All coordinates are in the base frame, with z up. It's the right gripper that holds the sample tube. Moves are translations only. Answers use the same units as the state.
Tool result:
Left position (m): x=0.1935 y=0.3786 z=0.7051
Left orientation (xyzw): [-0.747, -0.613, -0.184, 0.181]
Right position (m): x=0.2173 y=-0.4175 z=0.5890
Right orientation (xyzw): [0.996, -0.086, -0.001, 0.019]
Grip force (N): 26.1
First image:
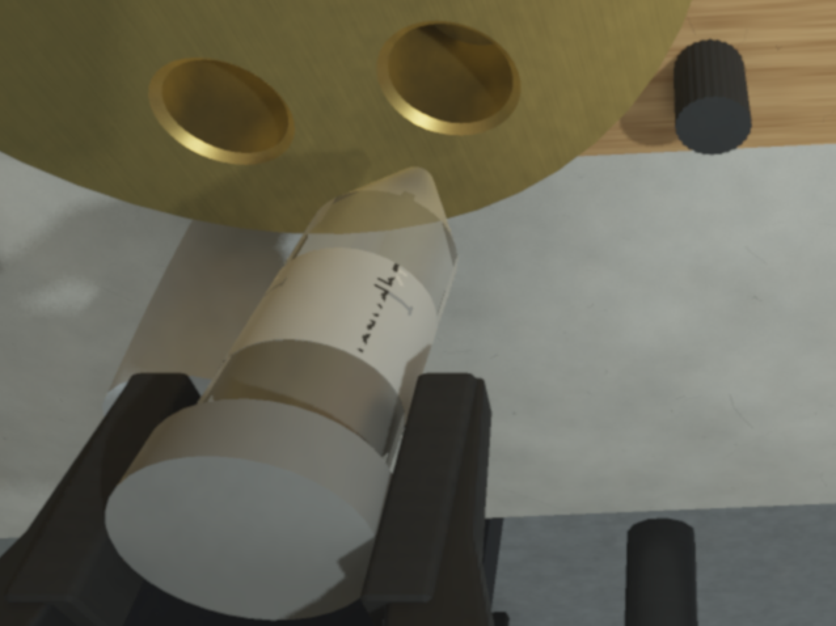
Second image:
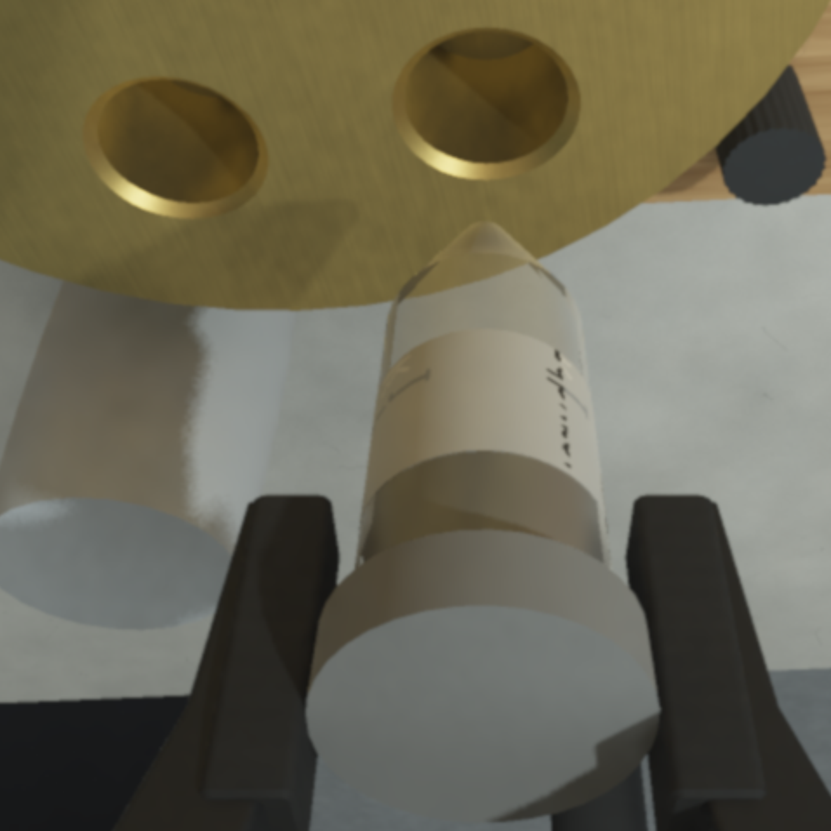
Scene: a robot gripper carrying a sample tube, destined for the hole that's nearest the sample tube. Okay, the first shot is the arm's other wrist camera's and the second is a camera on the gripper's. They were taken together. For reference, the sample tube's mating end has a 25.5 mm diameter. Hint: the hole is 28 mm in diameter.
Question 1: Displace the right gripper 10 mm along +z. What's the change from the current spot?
x=0.0000 y=0.0000 z=0.0100
